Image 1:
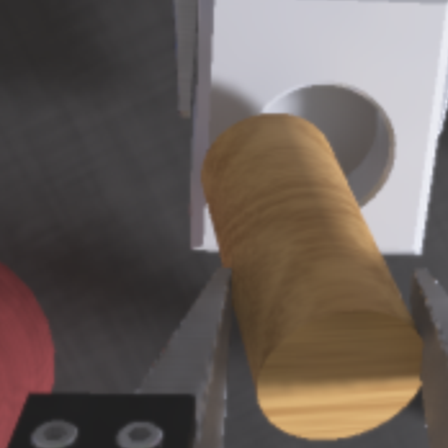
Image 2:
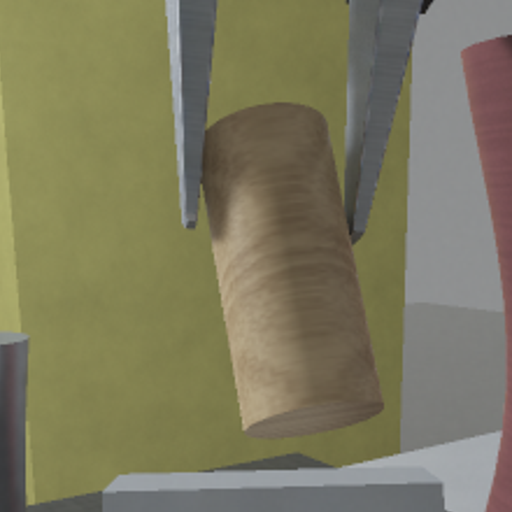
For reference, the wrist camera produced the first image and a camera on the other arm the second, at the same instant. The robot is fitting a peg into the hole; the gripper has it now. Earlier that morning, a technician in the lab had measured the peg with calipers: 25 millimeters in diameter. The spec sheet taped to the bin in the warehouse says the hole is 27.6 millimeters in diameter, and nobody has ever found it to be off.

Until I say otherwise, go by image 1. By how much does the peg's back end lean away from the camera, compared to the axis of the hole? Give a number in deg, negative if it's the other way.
11

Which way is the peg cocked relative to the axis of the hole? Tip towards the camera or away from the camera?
Towards

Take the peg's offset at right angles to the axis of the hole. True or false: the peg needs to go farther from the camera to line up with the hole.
True

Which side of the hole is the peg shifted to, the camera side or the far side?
The camera side, 3 mm.

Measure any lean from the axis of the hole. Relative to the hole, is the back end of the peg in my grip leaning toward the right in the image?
Yes

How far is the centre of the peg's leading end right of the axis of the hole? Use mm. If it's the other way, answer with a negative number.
-11

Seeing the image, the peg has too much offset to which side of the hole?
The left
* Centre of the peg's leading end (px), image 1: (267, 171)
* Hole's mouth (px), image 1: (320, 153)
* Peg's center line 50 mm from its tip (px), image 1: (334, 354)
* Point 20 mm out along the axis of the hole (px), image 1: (335, 196)
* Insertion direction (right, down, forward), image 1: [-0.07, -0.40, 0.91]
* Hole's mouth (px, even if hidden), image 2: (251, 471)
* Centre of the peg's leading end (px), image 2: (313, 420)
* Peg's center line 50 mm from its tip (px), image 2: (266, 163)
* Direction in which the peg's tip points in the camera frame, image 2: [0.16, 0.97, -0.19]
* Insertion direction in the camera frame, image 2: [0.03, 1.00, -0.04]
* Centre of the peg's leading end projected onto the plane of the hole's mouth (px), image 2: (315, 470)
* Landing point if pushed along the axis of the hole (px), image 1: (263, 153)

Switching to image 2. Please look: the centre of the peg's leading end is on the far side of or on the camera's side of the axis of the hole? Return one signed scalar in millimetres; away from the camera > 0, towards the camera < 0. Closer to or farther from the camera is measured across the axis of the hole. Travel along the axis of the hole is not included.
2

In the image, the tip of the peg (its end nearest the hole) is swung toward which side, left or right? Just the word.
right
